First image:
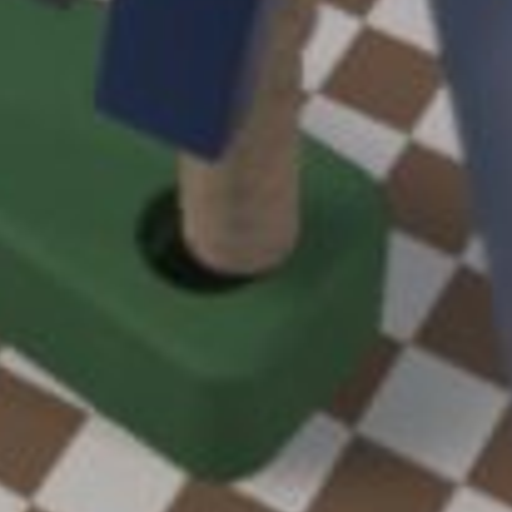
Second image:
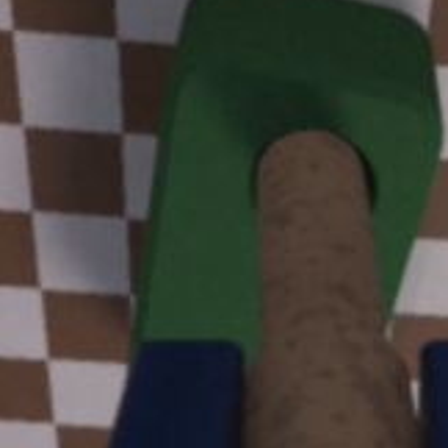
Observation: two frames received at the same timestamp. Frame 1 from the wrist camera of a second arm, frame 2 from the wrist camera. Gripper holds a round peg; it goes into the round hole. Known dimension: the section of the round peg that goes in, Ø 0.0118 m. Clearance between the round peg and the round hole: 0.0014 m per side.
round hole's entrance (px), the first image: (208, 234)
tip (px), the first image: (240, 223)
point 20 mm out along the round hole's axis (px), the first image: (211, 117)
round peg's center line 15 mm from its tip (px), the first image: (240, 143)
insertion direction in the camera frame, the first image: [0.02, 0.68, 0.74]
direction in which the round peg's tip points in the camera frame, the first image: [0.05, 0.63, 0.77]
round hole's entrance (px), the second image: (312, 189)
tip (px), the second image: (310, 179)
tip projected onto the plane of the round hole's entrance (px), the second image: (311, 161)
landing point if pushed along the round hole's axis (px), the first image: (239, 245)
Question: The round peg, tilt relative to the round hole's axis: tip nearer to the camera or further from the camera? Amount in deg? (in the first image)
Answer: further, 3°
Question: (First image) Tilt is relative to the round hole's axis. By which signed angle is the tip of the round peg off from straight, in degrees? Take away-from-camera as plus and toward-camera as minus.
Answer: +3°
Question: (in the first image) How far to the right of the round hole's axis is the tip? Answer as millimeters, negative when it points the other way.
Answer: 3.3
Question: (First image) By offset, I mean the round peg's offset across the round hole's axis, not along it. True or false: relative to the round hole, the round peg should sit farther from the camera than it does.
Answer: True
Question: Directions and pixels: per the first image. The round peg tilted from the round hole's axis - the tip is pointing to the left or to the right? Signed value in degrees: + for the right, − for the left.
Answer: 1
